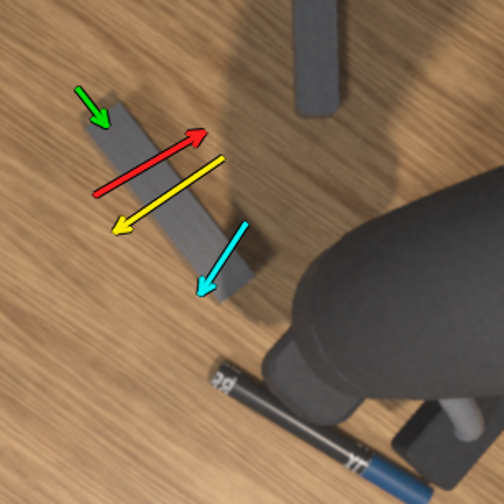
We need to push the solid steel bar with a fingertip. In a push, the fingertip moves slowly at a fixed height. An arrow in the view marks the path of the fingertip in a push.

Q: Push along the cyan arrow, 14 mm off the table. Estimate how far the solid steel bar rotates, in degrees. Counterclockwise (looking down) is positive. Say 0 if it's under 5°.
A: -28
